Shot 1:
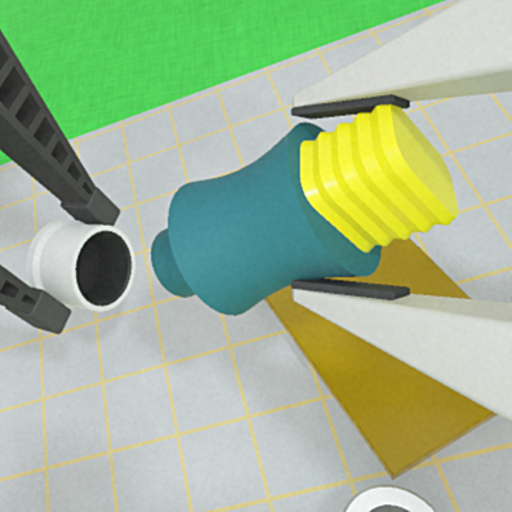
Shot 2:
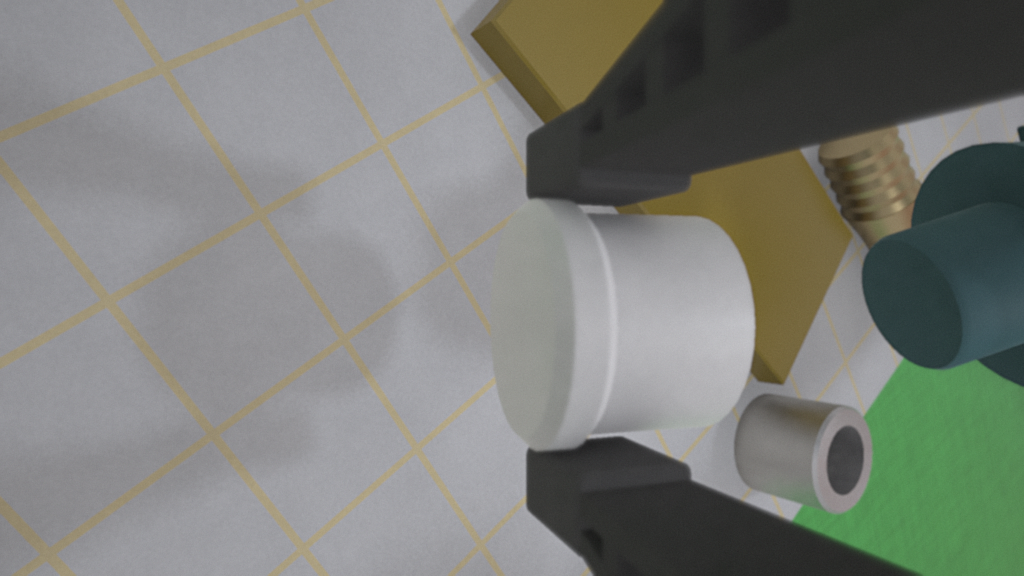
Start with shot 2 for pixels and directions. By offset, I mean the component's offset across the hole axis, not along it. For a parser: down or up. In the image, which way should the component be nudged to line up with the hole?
down

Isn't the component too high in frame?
Yes

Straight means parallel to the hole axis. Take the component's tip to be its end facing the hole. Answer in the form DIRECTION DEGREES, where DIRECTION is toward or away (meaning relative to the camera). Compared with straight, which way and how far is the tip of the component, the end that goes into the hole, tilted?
away 12.6

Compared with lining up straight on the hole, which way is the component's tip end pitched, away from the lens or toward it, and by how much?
Away from the lens, 12.6°

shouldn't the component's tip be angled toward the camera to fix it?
yes

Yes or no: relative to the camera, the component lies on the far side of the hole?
No

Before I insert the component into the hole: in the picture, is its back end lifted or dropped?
Lifted

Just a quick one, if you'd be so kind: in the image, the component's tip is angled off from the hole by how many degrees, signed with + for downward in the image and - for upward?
+17.4°

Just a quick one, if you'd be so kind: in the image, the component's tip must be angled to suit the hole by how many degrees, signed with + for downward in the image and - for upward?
-17.4°
